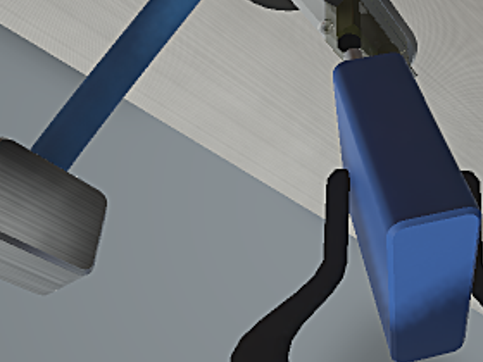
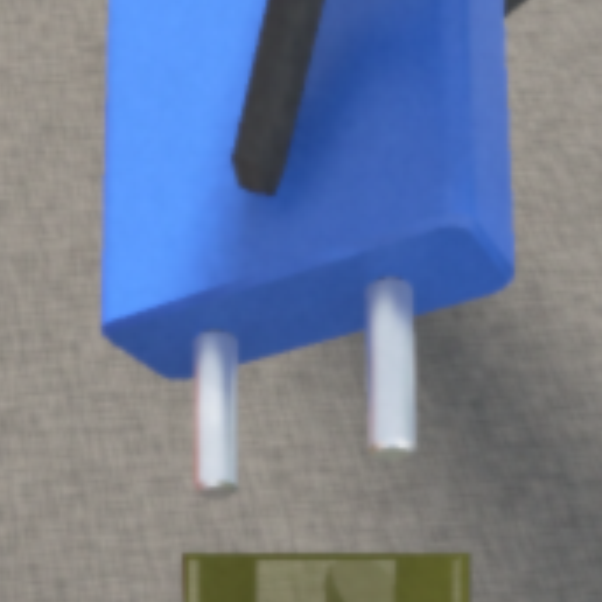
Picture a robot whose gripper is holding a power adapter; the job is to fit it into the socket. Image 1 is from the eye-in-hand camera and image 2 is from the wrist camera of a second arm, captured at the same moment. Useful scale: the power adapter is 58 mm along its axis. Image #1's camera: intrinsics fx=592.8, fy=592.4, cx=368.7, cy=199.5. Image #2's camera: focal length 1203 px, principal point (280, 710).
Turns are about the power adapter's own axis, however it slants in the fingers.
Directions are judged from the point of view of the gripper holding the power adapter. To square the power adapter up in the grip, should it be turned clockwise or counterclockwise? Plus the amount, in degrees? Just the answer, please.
3 deg clockwise
